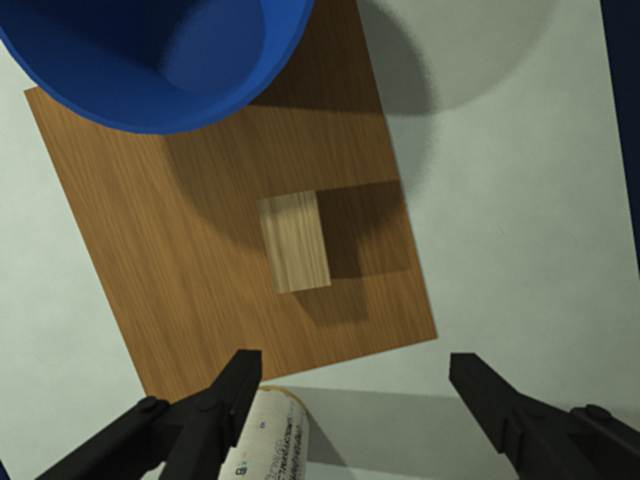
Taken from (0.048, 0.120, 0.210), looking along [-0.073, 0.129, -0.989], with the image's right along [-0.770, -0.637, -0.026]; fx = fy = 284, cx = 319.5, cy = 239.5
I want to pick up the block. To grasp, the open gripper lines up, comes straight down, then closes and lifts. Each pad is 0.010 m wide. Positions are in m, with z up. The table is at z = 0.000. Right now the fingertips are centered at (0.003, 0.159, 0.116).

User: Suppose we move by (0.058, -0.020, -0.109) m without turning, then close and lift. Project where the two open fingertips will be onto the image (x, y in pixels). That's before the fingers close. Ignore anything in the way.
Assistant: (250, 206) and (343, 206)

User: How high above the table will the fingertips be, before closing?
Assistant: 0.007 m

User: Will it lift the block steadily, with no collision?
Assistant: Yes.

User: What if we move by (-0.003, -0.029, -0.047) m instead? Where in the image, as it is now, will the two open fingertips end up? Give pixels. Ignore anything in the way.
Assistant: (323, 274) and (454, 275)

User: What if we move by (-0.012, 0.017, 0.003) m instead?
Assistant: (257, 420) and (442, 424)

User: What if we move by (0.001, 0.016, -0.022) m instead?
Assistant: (248, 359) and (399, 361)
